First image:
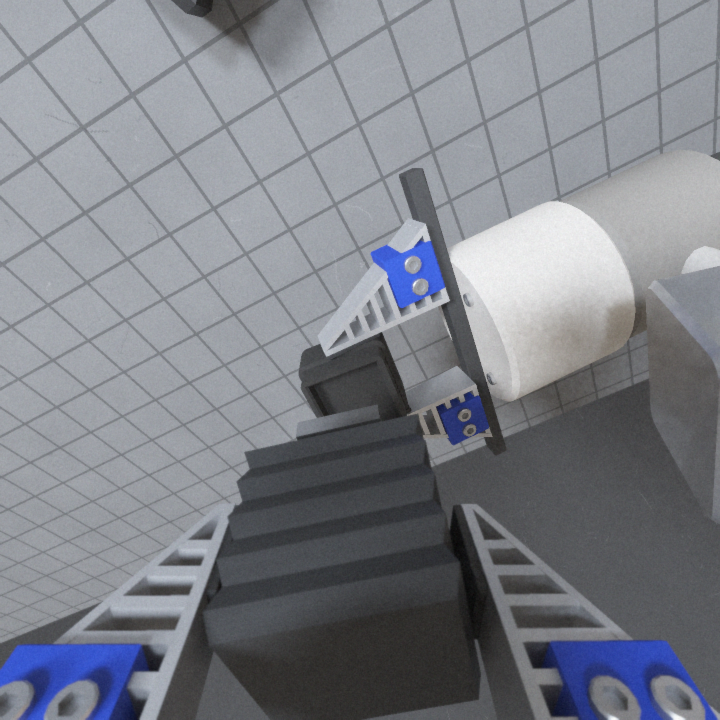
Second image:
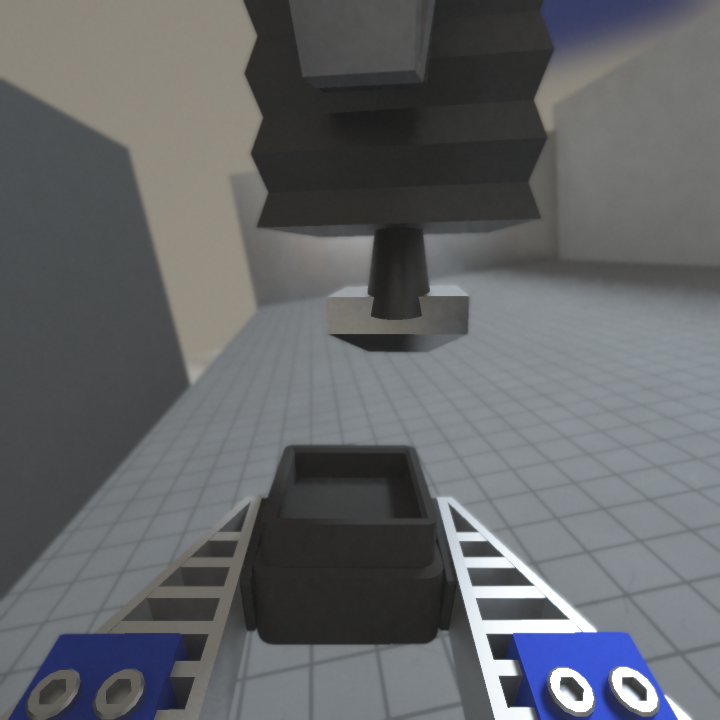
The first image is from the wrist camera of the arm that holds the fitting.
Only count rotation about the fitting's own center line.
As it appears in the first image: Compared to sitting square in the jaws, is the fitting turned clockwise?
No

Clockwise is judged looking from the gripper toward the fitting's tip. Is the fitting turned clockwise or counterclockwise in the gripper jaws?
Counterclockwise

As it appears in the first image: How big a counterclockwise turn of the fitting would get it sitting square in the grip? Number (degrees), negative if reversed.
-14
